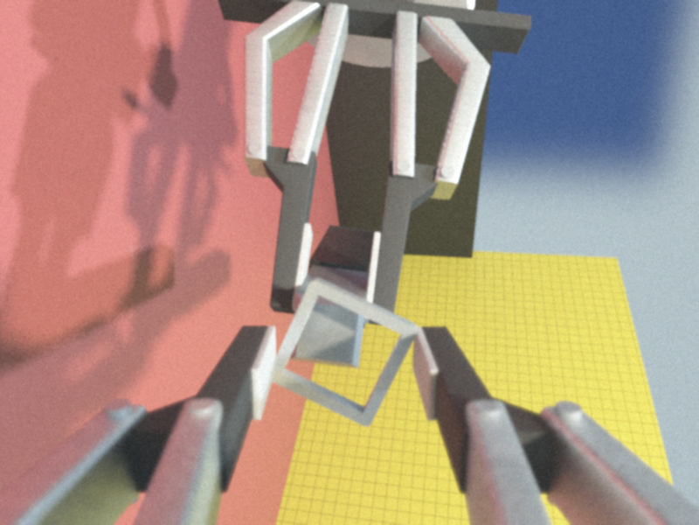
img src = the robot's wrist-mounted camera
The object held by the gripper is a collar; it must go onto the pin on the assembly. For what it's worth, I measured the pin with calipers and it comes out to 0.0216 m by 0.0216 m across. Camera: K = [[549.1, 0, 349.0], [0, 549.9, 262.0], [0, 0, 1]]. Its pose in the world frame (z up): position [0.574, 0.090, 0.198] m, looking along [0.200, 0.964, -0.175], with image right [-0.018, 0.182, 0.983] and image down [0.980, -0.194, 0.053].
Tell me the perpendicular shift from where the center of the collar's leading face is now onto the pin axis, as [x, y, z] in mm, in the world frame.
[-0.4, -0.7, -5.4]
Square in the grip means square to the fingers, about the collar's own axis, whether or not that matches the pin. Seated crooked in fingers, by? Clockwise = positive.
+24°
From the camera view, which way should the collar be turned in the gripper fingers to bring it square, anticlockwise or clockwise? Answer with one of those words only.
anticlockwise
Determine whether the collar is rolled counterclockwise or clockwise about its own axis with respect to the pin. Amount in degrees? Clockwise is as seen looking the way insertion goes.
18 degrees clockwise
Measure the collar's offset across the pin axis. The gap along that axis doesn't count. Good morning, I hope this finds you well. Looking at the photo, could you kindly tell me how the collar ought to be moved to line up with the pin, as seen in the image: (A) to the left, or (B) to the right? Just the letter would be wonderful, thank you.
A
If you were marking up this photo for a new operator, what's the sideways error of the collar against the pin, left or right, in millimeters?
Right, 5.4 mm
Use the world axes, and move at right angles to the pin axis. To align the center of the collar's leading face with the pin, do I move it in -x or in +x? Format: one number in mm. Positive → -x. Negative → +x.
0.4
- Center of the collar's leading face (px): (342, 349)
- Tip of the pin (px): (327, 333)
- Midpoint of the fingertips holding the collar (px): (344, 347)
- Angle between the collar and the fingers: 7 degrees
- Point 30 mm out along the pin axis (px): (316, 372)
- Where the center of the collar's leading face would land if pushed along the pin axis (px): (345, 335)
